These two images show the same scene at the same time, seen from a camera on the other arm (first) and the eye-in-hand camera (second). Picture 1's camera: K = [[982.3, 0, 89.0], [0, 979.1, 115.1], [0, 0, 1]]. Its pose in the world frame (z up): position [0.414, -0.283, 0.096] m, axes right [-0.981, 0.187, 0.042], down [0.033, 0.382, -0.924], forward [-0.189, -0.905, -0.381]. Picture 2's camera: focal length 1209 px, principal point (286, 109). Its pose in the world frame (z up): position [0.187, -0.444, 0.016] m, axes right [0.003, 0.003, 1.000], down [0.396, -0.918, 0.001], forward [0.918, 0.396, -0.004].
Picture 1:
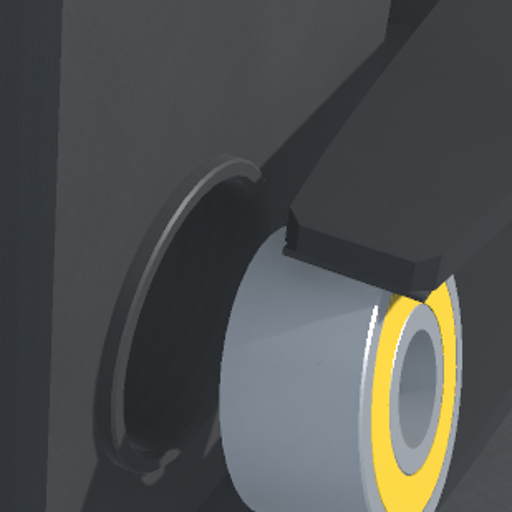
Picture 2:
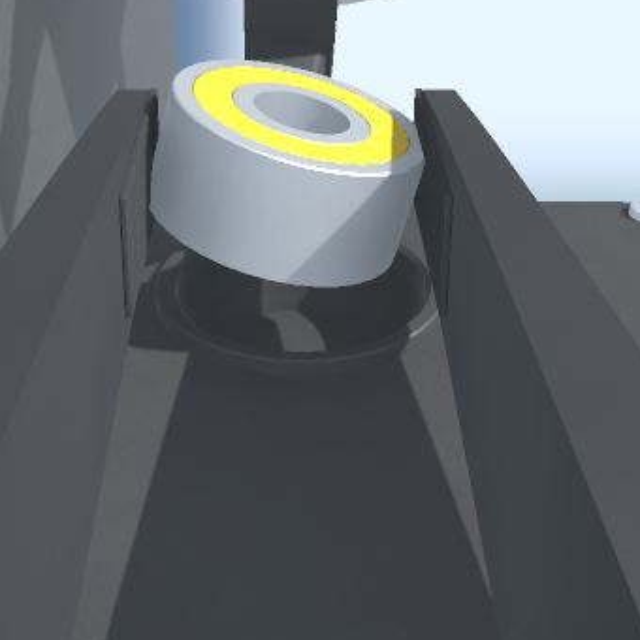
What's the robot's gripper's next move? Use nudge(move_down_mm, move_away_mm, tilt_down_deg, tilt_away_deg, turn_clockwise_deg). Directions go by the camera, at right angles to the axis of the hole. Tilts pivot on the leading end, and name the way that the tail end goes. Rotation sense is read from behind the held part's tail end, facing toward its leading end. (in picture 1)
nudge(-1.9, -4.9, 11, 9, 0)
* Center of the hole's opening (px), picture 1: (202, 316)
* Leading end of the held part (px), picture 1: (288, 366)
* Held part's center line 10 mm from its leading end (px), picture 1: (359, 378)
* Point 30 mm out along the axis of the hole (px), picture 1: (415, 400)
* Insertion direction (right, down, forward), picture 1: [-0.83, -0.25, 0.50]
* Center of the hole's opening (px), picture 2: (300, 279)
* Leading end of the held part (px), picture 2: (271, 217)
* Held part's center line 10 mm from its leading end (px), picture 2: (288, 158)
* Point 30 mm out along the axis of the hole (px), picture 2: (301, 102)
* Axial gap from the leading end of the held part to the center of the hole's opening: 12.4 mm
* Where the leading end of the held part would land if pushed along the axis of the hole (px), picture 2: (272, 288)
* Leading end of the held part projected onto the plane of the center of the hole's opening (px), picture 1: (208, 334)

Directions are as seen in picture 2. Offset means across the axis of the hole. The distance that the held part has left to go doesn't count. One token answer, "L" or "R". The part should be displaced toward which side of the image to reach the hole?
R

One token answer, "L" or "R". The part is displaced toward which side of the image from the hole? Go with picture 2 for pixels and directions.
L
